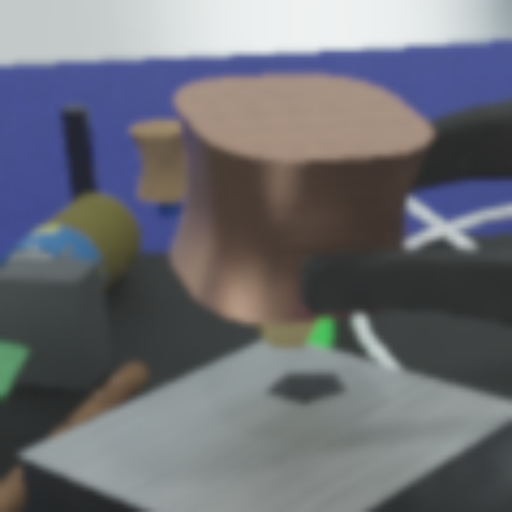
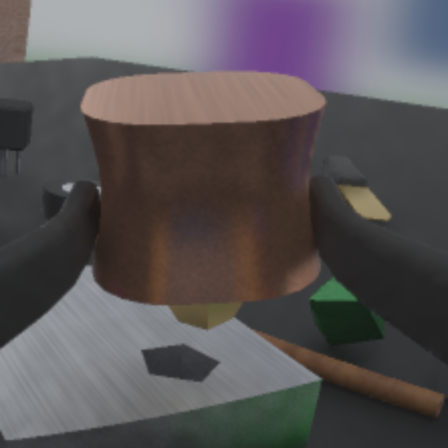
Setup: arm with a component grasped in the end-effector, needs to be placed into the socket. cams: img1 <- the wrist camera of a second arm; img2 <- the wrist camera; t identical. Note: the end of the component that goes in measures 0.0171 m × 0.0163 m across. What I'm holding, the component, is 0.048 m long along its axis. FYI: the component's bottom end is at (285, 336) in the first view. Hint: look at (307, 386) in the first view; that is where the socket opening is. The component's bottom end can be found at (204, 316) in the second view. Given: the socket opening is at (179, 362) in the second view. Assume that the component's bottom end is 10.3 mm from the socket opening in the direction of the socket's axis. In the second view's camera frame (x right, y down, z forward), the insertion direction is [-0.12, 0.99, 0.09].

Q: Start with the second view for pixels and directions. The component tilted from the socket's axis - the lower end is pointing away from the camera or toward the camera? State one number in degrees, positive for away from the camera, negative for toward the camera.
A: +6
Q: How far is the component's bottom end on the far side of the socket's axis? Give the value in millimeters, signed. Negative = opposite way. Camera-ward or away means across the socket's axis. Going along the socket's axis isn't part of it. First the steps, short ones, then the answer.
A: The second view: lower end at (204, 316), socket at (179, 362)
The first view: lower end at (285, 336), socket at (307, 386)
Let g be the gap along the axis, d the offset away from the second view's camera, and s the offset to the right in the second view
s ≈ 4.0 mm
In the second view it looks 10.5 mm out along the axis: 0.88 g + 0.47 d - 0.01 s = 10.5
In the first view it looks -4.0 mm across the axis (right is positive): -0.98 d - 0.22 s = -4.0
Solving: g = 10.3 mm, d = 3.2 mm
Answer: +3.2
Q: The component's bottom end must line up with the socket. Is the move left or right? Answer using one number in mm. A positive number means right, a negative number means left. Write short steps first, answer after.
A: Lower end at (204, 316), socket at (179, 362)
Gap along the axis ≈ 10.3 mm
Pushed straight in, it lands at (198, 357)
Its miss has a component of 18.7 px right
Scale that way ≈ 4.67 px/mm
Offset = 18.7 / 4.67 = 4.0 mm
Answer: -4.0
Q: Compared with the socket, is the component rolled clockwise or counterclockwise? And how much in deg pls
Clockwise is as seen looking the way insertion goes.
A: clockwise, 27°
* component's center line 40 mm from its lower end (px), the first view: (299, 156)
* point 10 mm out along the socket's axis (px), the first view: (305, 342)
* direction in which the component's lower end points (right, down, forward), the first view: [-0.09, 0.86, 0.51]
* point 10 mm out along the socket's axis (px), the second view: (184, 320)
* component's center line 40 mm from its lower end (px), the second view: (201, 136)
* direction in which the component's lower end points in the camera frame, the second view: [0.03, 0.98, 0.18]
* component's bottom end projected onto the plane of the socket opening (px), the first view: (288, 381)
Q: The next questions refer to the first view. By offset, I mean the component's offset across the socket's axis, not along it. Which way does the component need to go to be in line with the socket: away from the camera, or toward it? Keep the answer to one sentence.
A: It needs to go toward the camera.
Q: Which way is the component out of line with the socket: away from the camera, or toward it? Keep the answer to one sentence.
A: It is out of line away from the camera.
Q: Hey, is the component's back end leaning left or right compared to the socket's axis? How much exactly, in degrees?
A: right, 7°
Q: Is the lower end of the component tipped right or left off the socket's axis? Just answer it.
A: left
